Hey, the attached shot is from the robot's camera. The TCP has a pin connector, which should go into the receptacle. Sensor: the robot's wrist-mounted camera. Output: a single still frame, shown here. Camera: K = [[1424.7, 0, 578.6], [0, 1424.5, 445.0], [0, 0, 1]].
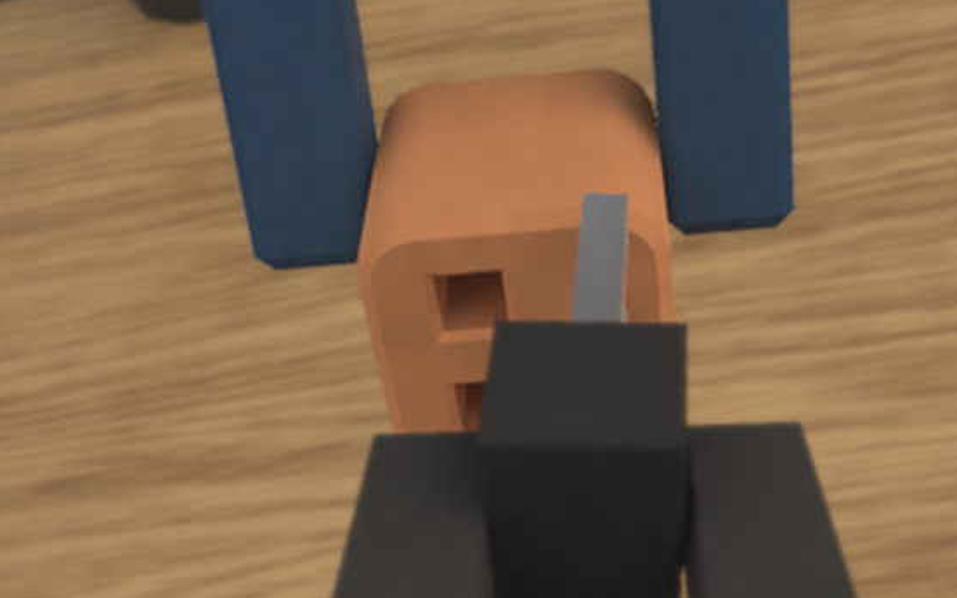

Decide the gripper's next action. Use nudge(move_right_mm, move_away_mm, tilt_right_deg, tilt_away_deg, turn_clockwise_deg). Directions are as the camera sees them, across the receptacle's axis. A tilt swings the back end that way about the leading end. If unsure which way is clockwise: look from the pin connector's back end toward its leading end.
nudge(-10.9, 10.8, 4, -3, -4)

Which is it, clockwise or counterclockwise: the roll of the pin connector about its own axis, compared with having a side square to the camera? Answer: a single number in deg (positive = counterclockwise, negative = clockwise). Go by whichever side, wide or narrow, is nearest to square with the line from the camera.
4

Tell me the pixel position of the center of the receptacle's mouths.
(480, 360)

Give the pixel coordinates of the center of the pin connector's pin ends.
(606, 271)

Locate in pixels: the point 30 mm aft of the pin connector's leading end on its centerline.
(588, 534)

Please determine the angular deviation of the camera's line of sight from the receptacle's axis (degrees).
38 degrees

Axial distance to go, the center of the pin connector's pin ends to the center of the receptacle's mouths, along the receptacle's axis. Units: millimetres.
1.4 mm

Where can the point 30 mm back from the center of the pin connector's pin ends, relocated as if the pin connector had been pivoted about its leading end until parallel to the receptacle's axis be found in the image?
(619, 520)

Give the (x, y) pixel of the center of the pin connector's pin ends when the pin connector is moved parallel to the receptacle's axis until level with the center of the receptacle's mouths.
(606, 261)

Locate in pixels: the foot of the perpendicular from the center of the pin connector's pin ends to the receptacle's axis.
(480, 369)
